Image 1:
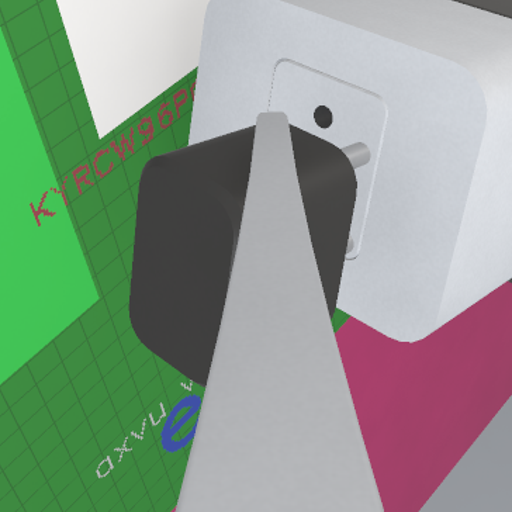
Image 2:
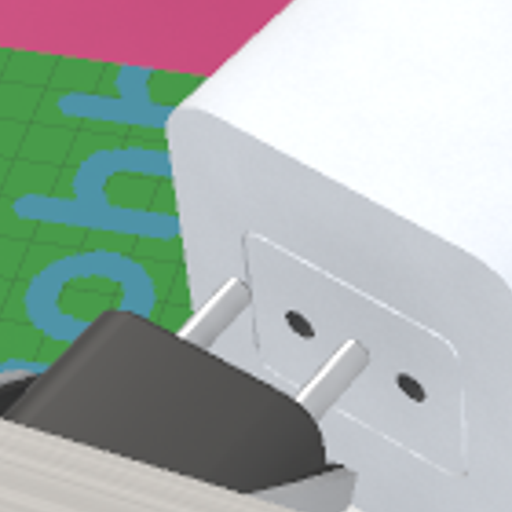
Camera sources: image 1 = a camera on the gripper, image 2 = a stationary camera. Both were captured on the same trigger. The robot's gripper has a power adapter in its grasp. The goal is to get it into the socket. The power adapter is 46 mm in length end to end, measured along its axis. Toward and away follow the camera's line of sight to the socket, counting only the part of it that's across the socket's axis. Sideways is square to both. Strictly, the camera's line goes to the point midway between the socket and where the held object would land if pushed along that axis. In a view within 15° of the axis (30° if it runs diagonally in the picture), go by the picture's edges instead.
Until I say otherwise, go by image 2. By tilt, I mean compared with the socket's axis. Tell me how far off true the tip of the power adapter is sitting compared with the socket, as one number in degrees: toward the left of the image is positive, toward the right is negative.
2°
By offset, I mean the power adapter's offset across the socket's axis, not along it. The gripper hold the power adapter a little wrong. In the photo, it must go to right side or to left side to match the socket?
Right side
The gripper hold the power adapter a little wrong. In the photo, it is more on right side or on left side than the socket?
Left side
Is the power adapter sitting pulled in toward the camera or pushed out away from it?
Pulled in toward the camera, 14.0 mm.
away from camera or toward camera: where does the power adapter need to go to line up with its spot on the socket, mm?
away from camera, 14.0 mm
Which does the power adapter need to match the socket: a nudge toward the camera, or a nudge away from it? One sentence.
It needs a nudge away from the camera.
